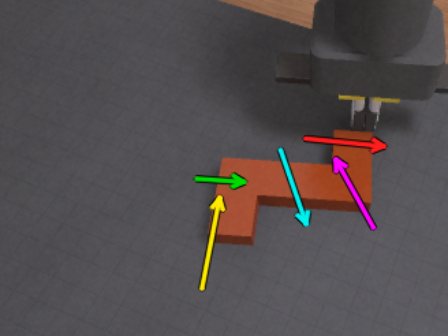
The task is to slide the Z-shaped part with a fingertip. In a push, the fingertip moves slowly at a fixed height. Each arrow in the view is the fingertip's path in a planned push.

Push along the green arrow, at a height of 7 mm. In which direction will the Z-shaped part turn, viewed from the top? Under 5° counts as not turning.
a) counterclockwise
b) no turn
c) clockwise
b
